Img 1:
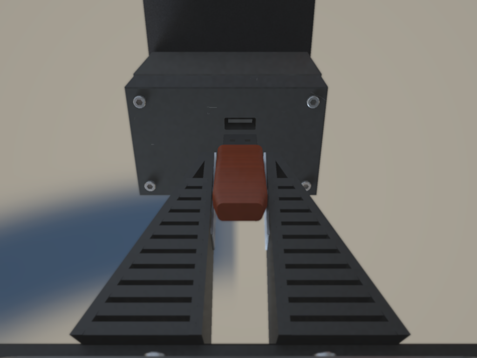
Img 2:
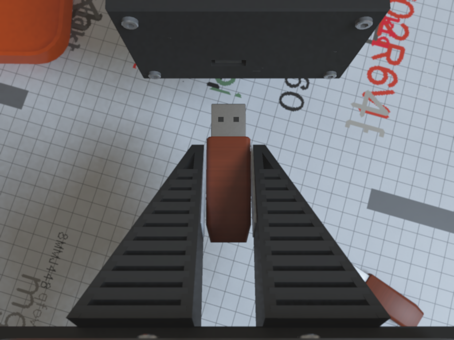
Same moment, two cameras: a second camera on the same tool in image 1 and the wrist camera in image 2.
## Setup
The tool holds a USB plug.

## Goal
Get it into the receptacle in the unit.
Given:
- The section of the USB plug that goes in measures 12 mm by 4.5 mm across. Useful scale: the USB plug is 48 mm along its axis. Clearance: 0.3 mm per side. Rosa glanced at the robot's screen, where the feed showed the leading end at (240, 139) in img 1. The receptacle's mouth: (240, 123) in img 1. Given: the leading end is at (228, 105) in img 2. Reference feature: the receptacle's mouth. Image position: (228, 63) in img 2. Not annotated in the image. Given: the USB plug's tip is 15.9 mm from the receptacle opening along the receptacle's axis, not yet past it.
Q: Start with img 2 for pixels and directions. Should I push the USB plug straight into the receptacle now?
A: Yes. It's lined up and straight, so push it straight in.
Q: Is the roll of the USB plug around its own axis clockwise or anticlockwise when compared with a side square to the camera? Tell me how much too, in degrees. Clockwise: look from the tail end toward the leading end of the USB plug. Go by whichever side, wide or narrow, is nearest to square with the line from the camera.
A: 0.0°
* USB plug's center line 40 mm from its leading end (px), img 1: (240, 197)
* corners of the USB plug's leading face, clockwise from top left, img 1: (223, 134), (256, 134), (256, 145), (223, 145)
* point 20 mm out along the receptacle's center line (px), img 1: (240, 144)
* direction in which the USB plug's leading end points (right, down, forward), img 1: [0.00, -0.49, 0.87]
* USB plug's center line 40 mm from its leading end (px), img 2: (228, 219)
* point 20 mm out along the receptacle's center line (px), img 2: (228, 116)
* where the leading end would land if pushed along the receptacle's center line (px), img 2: (228, 63)
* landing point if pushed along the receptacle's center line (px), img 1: (240, 123)
